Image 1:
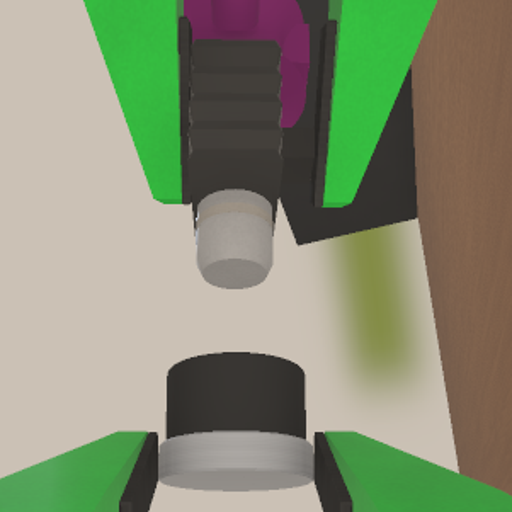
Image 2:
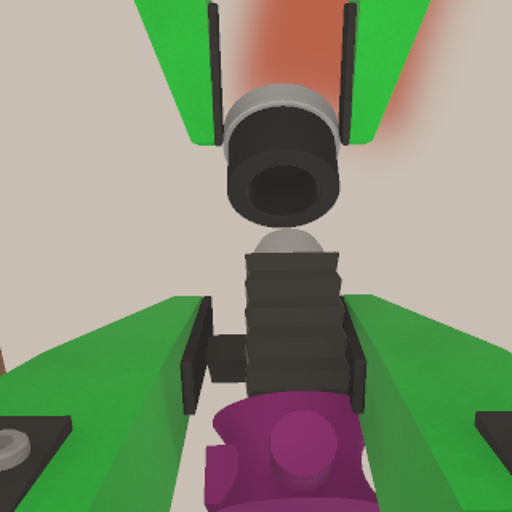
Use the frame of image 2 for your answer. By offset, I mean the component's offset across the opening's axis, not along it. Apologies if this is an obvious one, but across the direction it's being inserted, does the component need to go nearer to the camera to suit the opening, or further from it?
further
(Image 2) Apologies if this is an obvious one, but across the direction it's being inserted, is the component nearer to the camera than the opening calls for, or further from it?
nearer
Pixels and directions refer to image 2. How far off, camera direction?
5.0 mm too close to the camera.
